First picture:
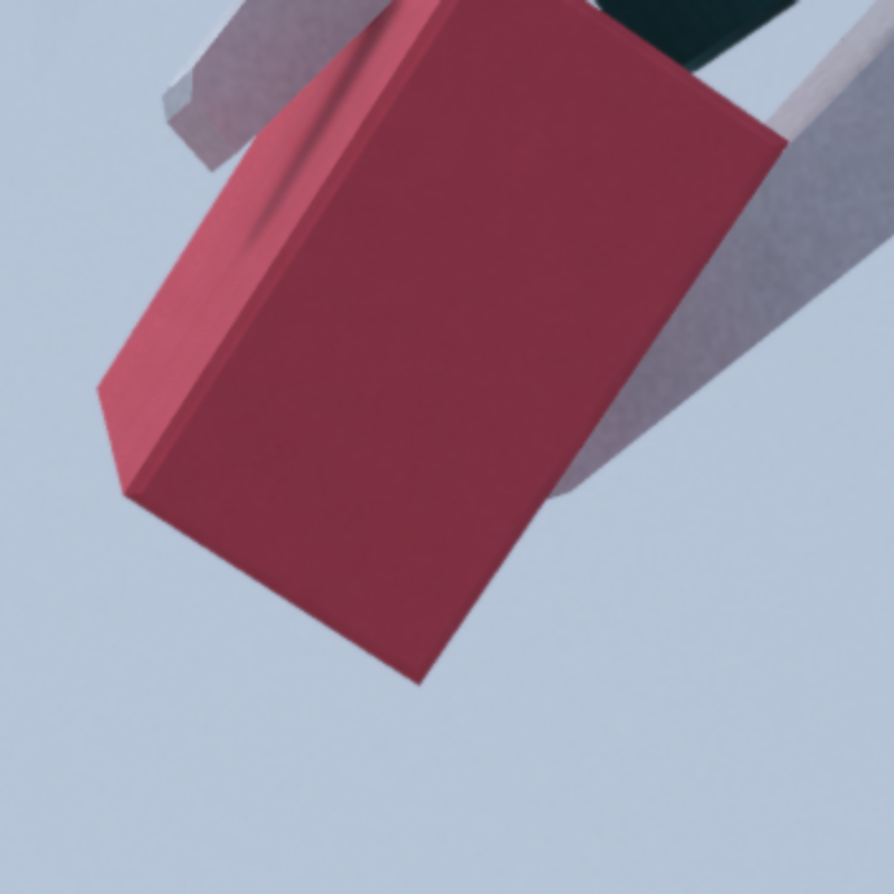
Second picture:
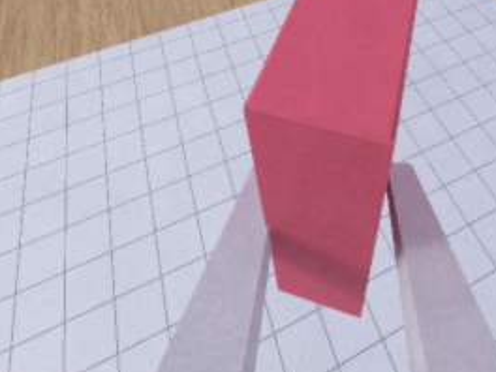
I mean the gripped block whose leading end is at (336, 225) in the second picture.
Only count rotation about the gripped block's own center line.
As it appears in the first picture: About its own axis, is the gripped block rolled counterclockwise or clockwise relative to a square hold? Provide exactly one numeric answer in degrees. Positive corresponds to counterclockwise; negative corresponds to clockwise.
14.2
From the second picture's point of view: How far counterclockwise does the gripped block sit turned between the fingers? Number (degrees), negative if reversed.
-14.2
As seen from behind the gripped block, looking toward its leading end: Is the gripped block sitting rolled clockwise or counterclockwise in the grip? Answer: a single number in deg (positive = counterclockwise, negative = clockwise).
-14.2
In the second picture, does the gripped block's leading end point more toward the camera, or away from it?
away
